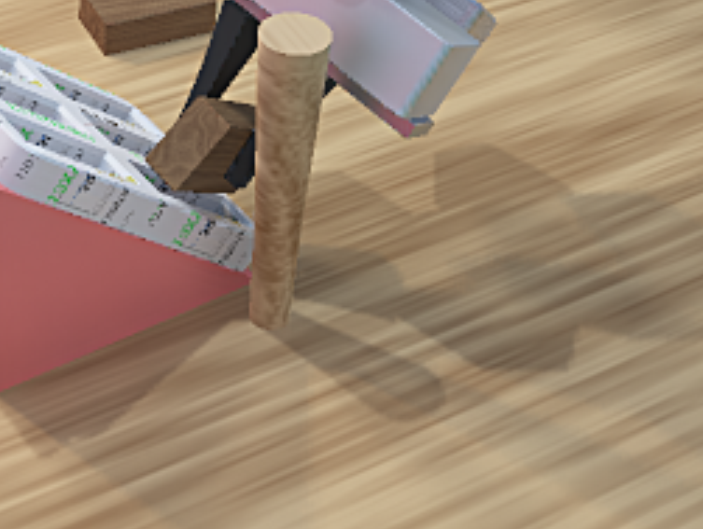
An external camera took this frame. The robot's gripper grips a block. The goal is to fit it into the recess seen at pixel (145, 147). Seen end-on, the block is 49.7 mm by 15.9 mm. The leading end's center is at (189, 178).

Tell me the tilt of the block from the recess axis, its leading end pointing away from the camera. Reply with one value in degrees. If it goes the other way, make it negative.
+4
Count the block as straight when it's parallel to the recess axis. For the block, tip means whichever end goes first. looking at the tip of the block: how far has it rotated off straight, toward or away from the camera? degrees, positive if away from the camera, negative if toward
+4°
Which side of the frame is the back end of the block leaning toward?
Right
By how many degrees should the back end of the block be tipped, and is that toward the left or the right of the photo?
6°, toward the left.
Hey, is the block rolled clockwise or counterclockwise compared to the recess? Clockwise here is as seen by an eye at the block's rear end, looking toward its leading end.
Counterclockwise
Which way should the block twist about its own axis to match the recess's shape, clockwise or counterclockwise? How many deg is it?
Clockwise, 19 degrees
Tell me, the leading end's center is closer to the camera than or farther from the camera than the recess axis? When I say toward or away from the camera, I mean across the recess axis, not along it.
Closer
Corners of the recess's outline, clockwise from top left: (86, 115), (176, 152), (202, 177), (111, 141)
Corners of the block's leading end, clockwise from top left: (145, 161), (203, 166), (230, 193), (173, 191)
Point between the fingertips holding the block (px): (207, 161)
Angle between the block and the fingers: 9 degrees
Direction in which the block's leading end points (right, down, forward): [-0.65, 0.75, 0.16]
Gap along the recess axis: 0.32 cm
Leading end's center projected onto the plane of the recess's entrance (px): (183, 185)
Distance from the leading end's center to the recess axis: 2.51 cm
